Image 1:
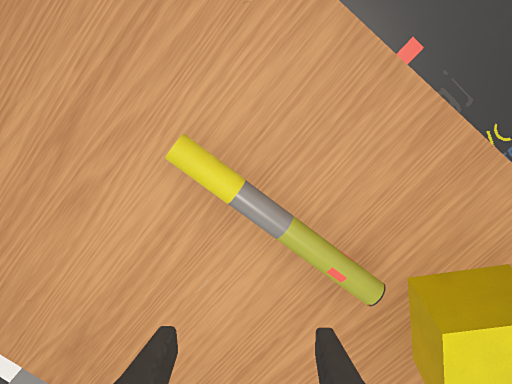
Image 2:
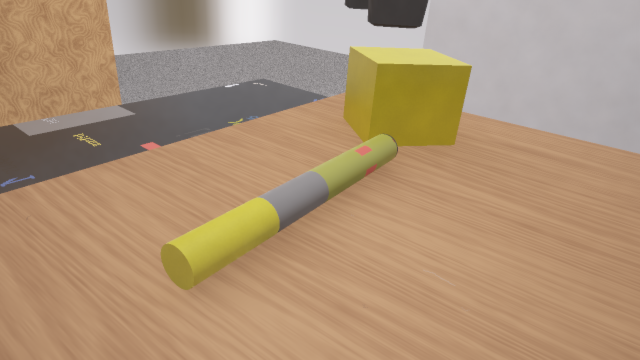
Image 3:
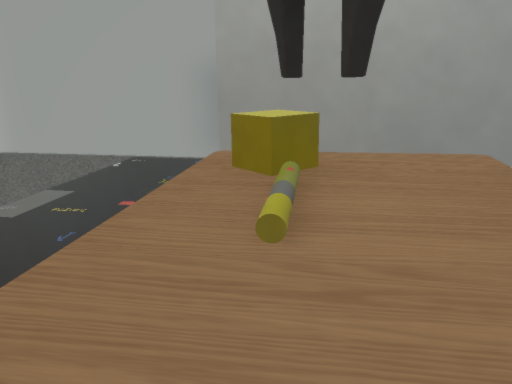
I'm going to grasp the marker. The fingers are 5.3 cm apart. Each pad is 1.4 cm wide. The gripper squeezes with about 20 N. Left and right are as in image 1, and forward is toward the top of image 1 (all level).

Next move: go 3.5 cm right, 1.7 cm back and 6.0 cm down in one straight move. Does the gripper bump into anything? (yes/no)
no
